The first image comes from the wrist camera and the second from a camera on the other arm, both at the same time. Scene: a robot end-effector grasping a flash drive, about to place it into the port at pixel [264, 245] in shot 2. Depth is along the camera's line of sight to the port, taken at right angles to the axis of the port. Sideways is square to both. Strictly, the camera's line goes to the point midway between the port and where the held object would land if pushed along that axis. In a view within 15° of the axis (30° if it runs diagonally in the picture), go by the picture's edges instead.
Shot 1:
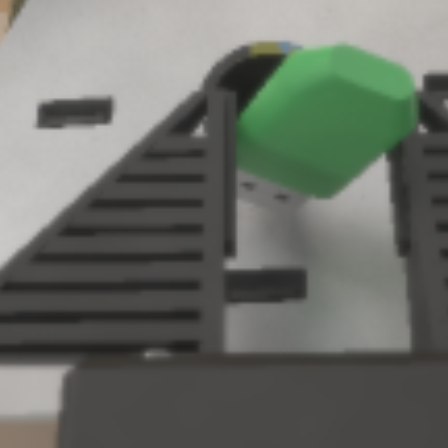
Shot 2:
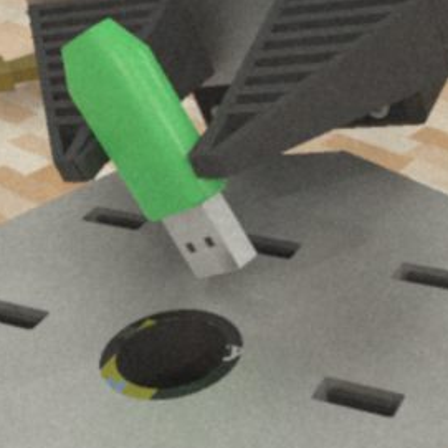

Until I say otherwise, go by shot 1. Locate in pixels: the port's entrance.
(262, 285)
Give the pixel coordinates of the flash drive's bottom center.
(255, 191)
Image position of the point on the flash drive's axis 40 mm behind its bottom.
(367, 75)
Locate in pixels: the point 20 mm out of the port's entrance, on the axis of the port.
(237, 229)
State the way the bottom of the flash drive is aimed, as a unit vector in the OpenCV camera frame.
[-0.34, 0.40, 0.85]
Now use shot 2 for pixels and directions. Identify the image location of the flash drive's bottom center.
(227, 267)
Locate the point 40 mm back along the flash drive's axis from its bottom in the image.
(89, 41)
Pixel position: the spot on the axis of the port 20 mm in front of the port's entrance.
(249, 141)
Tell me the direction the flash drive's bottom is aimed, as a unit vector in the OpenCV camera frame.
[0.48, 0.81, 0.33]
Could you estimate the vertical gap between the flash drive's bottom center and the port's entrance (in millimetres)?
4.0 mm
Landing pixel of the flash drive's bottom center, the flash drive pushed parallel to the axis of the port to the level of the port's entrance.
(231, 287)
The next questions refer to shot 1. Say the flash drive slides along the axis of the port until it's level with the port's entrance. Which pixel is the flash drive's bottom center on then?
(260, 203)
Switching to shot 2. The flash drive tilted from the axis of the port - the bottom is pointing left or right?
Right
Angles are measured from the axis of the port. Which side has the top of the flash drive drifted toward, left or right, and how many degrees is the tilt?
Left, 21.5°
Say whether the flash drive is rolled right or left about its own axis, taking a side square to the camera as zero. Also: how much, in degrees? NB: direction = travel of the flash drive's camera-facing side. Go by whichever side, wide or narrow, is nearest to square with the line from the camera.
Right, 35.2°
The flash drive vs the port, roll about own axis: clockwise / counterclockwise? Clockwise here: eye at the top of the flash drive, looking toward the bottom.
Clockwise
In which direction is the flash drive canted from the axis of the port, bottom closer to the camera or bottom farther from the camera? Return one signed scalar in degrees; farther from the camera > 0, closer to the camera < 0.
-20.3
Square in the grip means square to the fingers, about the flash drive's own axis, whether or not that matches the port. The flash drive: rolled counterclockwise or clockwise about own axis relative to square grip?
Clockwise
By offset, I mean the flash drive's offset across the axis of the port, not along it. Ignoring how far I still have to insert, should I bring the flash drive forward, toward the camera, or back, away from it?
I should bring it back.
